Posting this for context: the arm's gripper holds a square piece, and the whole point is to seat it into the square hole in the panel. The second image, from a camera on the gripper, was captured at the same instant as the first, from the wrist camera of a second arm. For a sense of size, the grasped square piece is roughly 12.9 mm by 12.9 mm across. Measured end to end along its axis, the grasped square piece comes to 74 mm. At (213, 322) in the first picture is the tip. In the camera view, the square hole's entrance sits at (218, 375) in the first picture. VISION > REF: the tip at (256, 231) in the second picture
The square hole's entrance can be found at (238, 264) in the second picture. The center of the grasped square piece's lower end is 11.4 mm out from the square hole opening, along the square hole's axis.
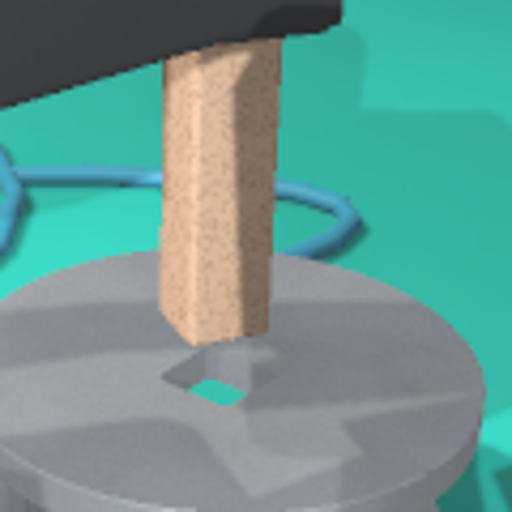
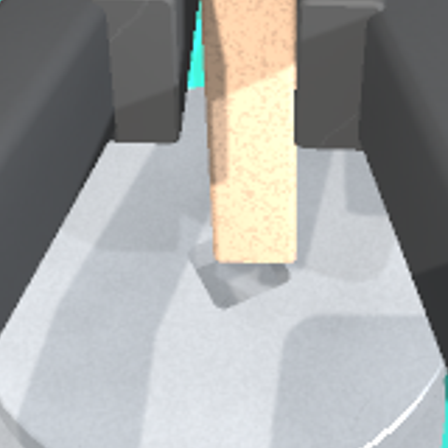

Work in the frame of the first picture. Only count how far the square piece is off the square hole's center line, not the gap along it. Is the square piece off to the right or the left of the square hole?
It's off to the left.
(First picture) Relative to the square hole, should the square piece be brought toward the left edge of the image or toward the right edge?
It should be brought toward the right edge.
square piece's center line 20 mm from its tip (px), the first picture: (217, 198)
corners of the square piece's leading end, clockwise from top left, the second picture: (222, 202), (293, 203), (291, 262), (217, 261)
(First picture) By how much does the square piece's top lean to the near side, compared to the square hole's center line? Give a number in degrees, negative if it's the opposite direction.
0
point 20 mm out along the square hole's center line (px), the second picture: (237, 181)
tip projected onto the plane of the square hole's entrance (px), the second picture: (256, 278)
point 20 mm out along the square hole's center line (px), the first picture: (224, 259)
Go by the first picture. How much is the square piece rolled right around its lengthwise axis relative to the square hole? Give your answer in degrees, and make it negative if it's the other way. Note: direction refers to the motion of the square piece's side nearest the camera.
-29
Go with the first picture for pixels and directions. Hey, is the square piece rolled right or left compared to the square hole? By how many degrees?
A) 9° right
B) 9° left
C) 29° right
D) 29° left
D
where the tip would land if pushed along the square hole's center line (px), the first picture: (210, 388)
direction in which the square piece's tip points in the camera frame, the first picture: [-0.02, 0.85, 0.53]
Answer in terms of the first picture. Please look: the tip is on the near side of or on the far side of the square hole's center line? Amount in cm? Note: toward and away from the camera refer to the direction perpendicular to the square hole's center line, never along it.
0.4 cm to the near side
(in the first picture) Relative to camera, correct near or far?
Far
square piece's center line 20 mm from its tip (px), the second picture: (254, 143)
